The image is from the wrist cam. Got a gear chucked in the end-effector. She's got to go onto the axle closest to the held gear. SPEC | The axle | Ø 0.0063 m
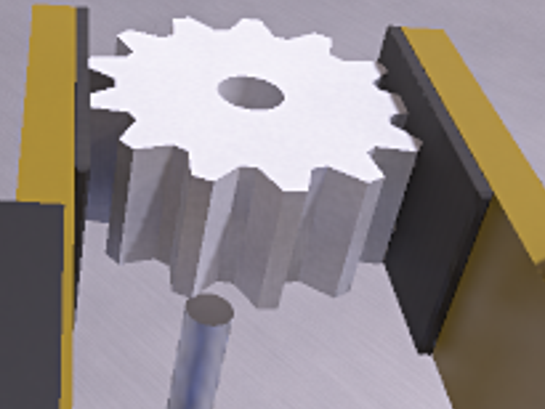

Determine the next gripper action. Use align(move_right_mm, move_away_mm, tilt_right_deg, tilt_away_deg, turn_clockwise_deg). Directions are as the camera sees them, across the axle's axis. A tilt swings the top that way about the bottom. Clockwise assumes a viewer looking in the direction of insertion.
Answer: align(0.3, -0.5, 0, 0, 0)
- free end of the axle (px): [209, 309]
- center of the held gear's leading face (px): [228, 202]
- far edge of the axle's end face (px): [212, 293]
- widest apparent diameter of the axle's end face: 49 px
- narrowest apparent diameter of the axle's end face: 32 px
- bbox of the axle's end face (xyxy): [185, 293, 233, 326]
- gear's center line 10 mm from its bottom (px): [242, 132]
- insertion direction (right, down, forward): [-0.05, 0.82, 0.57]
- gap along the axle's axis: 16.9 mm
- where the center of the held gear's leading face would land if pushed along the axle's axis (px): [207, 306]
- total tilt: 0°
